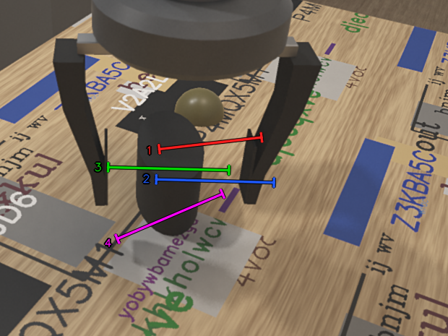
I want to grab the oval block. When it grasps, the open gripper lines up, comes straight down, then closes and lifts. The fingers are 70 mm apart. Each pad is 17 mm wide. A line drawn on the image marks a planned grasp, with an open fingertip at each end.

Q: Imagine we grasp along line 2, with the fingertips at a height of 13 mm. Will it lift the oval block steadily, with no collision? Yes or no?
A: No
